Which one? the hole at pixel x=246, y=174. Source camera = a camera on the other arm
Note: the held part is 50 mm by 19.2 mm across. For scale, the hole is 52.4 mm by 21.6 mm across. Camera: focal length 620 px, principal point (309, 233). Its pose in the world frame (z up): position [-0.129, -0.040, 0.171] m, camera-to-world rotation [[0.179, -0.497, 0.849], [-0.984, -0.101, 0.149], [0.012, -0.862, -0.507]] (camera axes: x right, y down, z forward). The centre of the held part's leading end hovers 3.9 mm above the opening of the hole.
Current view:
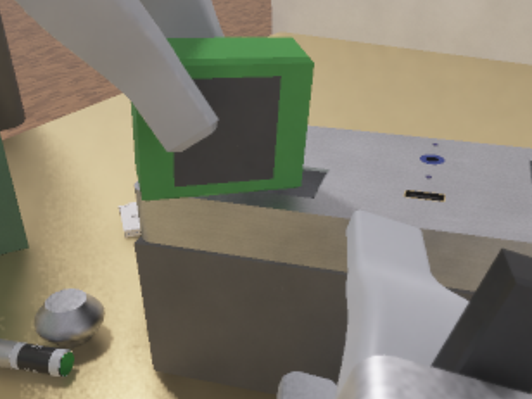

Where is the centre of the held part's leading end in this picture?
(218, 180)
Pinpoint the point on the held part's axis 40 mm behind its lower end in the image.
(220, 60)
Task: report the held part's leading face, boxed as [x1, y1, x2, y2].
[140, 162, 295, 201]
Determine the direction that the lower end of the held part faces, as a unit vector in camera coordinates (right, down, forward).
[-0.10, 0.81, 0.58]
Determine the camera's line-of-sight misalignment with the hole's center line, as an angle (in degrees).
65°
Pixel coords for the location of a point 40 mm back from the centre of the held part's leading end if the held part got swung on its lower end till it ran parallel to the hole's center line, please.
(209, 56)
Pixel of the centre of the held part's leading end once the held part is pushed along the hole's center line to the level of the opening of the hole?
(219, 191)
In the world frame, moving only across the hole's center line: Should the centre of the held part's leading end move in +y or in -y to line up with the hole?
-y
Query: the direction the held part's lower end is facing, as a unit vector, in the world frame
[0.07, 0.10, -0.99]
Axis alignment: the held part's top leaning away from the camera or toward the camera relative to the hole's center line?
Toward
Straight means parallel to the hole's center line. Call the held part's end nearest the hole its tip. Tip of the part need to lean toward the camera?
Yes
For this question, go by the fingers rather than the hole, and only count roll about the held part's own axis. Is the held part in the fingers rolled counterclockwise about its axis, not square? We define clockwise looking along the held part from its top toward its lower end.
Yes
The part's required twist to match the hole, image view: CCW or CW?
CW
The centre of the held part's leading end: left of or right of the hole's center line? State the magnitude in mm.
Left, 9.3 mm
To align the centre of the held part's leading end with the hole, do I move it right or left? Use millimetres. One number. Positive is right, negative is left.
9.3
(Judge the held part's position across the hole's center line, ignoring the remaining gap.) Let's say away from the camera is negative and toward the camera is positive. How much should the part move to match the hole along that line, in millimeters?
-12.6 mm
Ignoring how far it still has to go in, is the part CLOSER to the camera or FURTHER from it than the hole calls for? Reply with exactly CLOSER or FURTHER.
CLOSER
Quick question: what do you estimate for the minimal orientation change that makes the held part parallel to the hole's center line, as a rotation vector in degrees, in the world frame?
[-6, 4, 0]
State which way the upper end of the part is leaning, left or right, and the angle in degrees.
Right, 4 degrees
